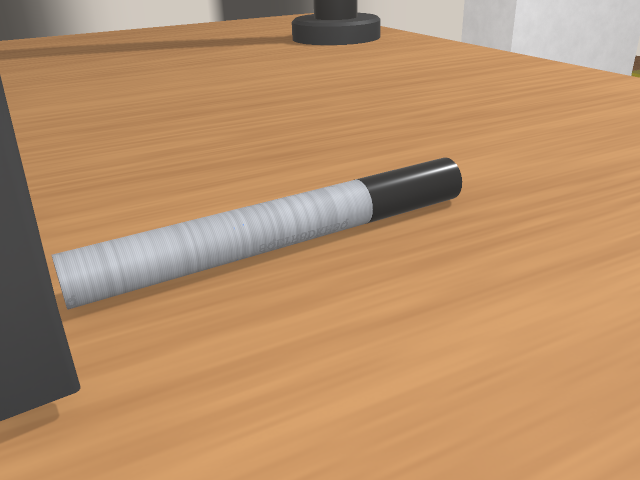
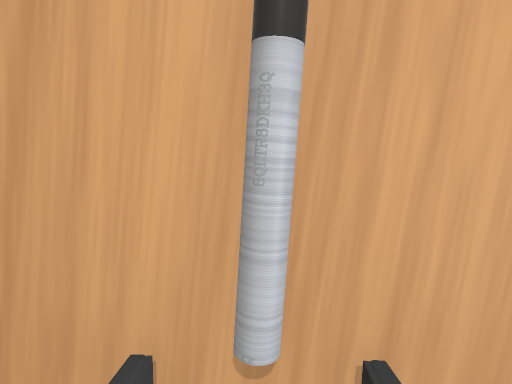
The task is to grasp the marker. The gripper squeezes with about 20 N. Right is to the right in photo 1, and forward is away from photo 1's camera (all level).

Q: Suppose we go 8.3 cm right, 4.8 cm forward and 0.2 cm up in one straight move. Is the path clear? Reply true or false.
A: true
